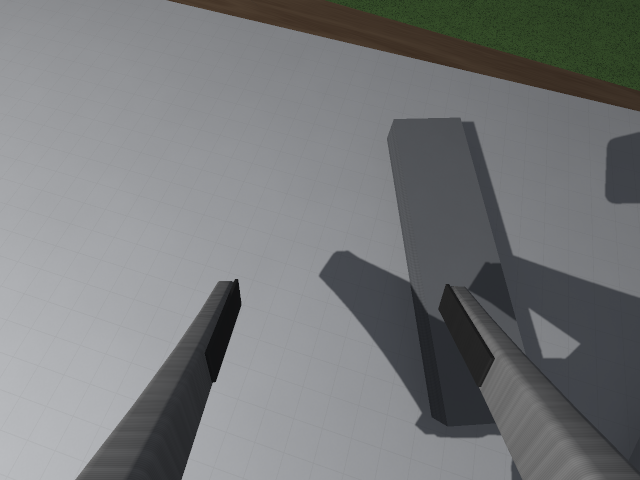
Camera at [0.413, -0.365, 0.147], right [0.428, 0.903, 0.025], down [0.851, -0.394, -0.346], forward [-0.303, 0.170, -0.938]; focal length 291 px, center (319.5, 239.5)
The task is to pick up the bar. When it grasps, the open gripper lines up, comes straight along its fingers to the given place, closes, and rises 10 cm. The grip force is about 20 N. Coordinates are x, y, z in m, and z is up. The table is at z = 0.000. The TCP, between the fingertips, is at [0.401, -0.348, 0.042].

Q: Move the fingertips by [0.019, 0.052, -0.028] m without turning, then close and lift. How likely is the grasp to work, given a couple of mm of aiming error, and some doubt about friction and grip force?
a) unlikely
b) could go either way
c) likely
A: c

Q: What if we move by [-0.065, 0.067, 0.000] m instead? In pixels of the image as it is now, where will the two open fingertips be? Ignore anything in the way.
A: [330, 103] and [484, 108]

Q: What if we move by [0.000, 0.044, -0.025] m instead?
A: [343, 260] and [498, 264]
